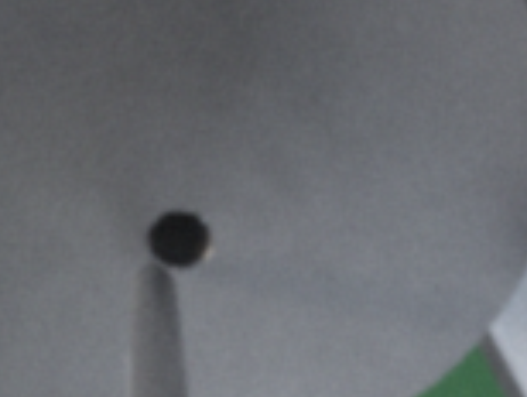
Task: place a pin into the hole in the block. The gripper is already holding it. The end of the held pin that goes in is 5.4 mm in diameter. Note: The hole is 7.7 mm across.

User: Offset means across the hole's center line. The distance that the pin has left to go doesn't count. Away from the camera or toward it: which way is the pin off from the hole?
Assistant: away
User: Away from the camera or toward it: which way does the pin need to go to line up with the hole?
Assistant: toward
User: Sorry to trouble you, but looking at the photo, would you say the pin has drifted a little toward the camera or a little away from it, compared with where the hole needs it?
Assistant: away
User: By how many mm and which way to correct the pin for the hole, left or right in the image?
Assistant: 4 mm right
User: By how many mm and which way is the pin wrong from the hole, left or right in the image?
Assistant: 4 mm left
